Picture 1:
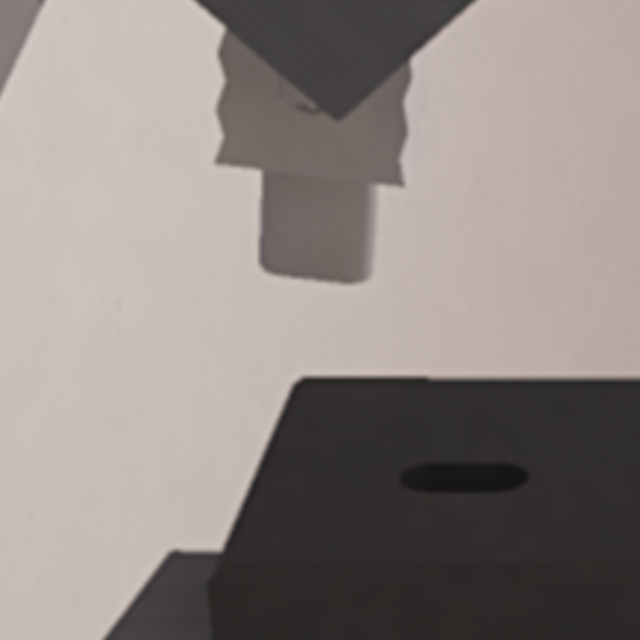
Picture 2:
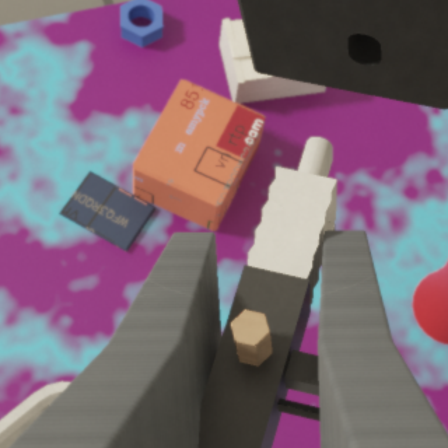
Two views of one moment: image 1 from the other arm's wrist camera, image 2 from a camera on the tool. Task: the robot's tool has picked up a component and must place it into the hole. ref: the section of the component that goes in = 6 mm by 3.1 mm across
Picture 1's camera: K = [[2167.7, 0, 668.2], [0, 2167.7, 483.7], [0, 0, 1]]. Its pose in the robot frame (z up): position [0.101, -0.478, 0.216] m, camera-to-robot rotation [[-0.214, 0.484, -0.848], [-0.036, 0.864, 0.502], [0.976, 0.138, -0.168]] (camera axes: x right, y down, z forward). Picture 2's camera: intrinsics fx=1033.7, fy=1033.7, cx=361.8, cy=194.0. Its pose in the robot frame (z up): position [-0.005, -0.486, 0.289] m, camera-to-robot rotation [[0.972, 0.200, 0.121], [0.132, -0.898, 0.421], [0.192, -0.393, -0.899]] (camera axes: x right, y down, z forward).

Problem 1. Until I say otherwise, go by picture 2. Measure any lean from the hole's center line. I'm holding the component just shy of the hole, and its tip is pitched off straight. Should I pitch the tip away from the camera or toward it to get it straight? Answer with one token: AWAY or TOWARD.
TOWARD

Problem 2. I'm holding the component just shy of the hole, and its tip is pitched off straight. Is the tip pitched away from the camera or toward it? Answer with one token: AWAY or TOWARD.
AWAY

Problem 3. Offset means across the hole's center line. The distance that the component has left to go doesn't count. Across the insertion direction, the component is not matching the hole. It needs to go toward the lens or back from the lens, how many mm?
Toward the lens, 8.0 mm.

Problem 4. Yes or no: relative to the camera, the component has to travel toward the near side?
Yes

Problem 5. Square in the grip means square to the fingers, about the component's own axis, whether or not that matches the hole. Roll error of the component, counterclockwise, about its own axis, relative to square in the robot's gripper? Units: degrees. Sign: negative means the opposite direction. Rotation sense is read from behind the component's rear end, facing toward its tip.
-1.6

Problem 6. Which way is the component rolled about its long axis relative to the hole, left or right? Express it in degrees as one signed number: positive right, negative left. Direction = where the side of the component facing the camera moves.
1.7
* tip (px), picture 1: (316, 271)
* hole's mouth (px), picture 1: (464, 477)
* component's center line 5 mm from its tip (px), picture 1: (320, 178)
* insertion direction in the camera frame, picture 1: [0.00, 0.91, 0.41]
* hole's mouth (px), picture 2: (364, 50)
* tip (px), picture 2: (320, 150)
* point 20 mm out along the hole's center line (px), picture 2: (322, 204)
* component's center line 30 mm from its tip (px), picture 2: (250, 383)
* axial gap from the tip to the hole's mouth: 10.3 mm
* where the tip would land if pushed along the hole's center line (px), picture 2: (340, 77)
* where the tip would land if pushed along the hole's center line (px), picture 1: (328, 452)

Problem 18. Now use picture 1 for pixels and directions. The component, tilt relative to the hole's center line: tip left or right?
left
